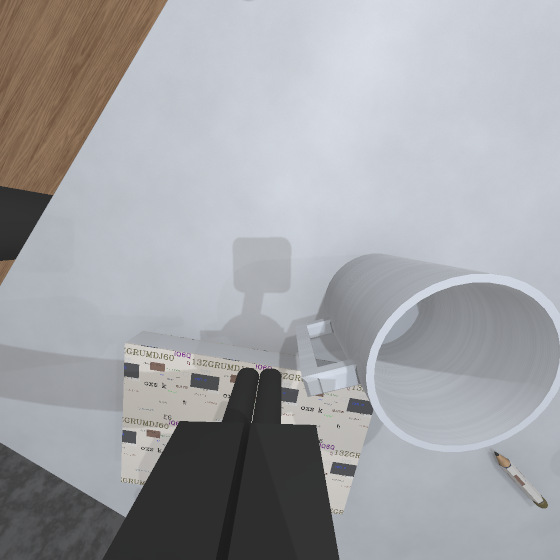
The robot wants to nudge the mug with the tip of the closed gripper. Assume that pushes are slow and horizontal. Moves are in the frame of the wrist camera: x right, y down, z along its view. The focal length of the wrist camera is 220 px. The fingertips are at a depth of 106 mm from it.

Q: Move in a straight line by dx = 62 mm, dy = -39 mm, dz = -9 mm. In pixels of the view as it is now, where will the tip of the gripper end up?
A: (397, 298)

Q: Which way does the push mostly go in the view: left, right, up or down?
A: right

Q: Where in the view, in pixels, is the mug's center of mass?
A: (389, 322)

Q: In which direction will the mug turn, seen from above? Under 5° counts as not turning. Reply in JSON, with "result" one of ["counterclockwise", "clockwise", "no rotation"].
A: {"result": "clockwise"}

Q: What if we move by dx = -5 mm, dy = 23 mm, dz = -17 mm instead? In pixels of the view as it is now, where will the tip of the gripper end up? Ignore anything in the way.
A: (242, 452)

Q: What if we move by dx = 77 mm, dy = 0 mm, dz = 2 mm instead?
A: (417, 374)

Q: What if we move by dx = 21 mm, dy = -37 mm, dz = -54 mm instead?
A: (324, 318)

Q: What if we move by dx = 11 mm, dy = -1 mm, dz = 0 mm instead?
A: (283, 375)

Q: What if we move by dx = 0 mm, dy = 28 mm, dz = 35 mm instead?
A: (264, 395)

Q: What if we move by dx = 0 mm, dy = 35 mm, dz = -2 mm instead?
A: (259, 452)

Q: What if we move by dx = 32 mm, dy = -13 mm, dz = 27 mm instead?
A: (316, 335)

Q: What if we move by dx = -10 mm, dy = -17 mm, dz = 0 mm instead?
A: (239, 341)
